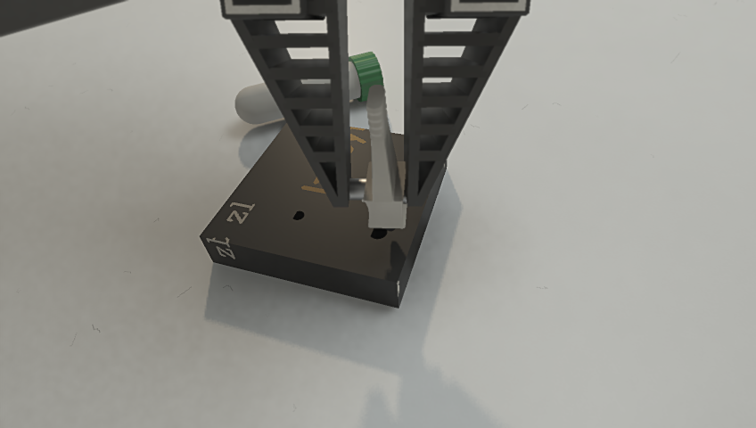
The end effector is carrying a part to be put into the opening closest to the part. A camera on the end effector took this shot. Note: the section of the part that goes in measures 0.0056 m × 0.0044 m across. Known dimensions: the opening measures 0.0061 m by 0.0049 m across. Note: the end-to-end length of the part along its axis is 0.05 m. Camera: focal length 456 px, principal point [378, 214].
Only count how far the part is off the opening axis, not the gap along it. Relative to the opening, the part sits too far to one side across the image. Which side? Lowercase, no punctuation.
right
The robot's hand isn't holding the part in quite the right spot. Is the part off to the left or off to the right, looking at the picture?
It's off to the right.
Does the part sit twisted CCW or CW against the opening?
It sits twisted 12° CCW.
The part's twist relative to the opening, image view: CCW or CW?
CCW
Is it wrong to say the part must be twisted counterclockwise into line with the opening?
Yes
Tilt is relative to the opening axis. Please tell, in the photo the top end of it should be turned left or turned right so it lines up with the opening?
right
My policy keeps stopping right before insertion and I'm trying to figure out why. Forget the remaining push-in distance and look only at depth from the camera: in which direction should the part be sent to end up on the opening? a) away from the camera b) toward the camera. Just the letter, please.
a
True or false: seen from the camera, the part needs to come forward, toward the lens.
False
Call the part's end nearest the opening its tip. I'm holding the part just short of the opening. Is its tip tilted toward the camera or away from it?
Away from the camera.
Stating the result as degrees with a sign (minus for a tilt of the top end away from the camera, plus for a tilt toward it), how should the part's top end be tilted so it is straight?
-5°
